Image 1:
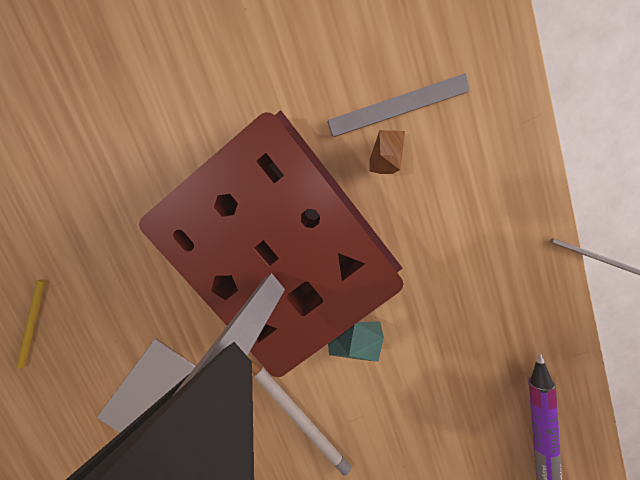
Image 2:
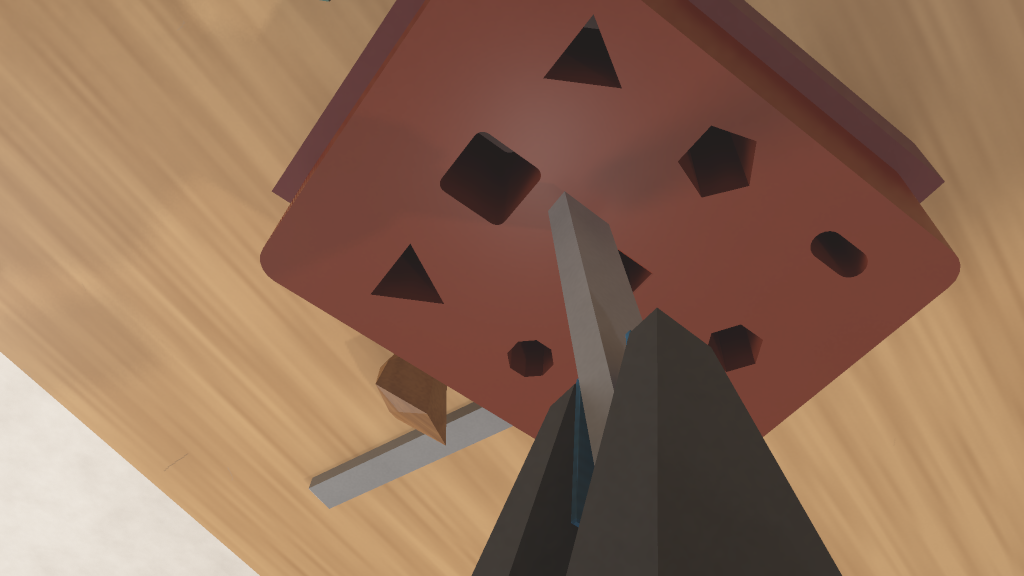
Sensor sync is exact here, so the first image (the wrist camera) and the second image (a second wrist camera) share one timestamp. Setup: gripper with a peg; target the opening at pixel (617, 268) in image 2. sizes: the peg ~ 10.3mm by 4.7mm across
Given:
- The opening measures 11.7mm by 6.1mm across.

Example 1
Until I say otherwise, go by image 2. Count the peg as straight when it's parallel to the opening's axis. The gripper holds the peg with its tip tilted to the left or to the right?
The tip is tilted to the left.
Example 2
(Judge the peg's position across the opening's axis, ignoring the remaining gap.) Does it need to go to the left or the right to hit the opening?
right
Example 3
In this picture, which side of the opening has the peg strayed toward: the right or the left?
It has strayed toward the left.
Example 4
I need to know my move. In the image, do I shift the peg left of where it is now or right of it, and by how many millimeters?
Right of it, 6.9 mm
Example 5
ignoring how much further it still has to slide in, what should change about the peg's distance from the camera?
make it farther
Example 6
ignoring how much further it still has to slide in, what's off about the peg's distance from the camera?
it's too close
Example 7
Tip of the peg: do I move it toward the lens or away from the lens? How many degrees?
Toward the lens, 7°
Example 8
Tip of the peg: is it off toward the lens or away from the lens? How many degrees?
Away from the lens, 7°
